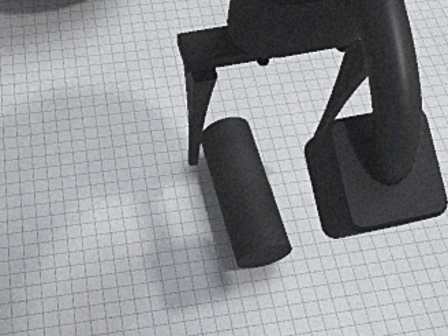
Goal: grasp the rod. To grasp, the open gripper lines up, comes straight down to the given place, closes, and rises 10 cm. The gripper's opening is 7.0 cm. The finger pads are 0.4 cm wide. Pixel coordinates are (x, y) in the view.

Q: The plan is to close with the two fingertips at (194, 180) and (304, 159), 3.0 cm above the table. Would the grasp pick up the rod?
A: No.
